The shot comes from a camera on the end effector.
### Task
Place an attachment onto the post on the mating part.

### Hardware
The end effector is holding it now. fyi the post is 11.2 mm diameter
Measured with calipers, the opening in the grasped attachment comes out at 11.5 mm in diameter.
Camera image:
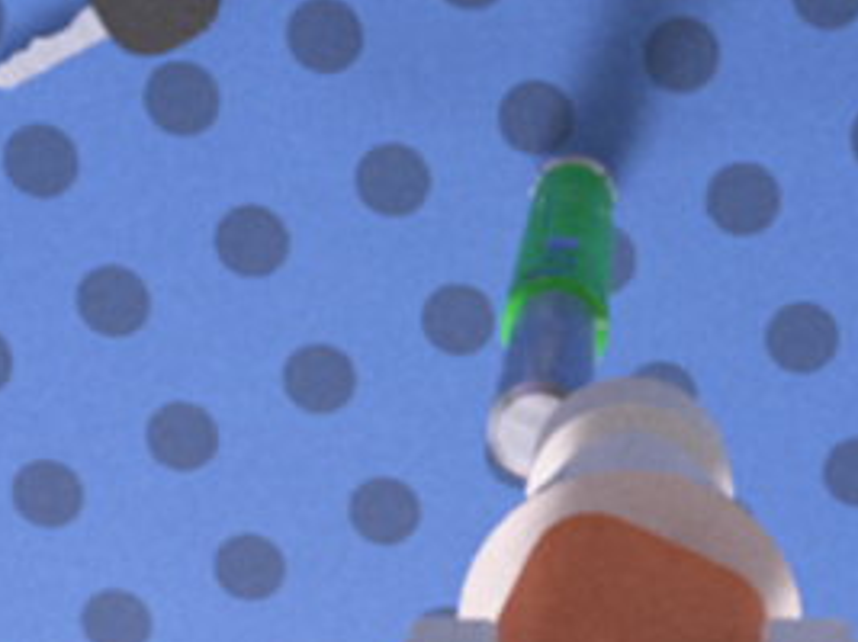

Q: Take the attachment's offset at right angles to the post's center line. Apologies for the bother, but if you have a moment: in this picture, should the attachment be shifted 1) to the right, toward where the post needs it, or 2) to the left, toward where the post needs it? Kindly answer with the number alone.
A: 2
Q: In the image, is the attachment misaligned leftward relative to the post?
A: No
